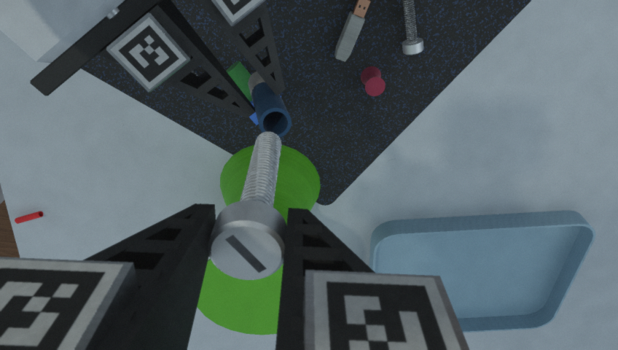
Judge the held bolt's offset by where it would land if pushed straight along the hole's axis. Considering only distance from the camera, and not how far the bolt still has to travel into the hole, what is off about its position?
It is too close to the camera
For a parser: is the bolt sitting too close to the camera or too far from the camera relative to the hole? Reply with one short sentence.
It is too close to the camera.
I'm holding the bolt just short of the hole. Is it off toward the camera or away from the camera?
It's off toward the camera.
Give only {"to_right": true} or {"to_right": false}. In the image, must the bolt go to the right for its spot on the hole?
{"to_right": true}
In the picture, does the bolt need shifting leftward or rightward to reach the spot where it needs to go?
It needs shifting rightward.
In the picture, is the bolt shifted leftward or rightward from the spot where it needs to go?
It's shifted leftward.
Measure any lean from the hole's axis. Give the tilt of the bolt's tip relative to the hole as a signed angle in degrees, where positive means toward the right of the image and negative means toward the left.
+11.7°
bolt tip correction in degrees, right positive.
-11.7
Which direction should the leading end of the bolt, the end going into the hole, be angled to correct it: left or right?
left
